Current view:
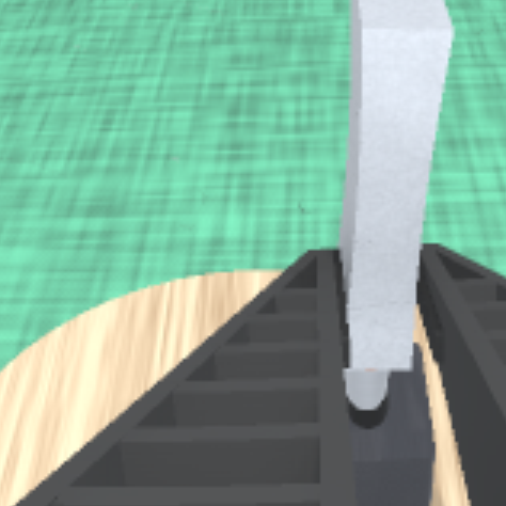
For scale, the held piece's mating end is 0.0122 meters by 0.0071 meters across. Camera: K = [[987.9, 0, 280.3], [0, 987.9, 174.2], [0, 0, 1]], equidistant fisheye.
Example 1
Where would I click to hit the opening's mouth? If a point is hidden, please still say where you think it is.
(366, 400)
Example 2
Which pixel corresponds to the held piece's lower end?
(364, 385)
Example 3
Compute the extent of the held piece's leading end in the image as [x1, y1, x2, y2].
[345, 361, 384, 410]
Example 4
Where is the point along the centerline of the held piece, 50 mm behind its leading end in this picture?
(388, 126)
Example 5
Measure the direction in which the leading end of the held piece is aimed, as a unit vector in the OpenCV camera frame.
[-0.01, 0.81, 0.58]
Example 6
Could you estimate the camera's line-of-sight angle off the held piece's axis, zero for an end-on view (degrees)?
42 degrees
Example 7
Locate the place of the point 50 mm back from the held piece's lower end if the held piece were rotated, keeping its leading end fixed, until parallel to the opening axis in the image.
(360, 126)
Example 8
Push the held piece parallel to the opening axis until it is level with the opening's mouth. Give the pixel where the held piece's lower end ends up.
(364, 401)
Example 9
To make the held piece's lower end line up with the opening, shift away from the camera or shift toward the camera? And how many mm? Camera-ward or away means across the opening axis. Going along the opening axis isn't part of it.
away, 0.4 mm
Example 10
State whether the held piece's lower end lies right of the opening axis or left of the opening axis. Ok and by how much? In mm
left, 0.3 mm
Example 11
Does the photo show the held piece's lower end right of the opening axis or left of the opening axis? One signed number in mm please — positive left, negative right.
0.3
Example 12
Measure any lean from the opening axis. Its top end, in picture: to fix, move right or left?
left
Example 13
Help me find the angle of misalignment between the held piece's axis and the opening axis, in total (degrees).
4 degrees
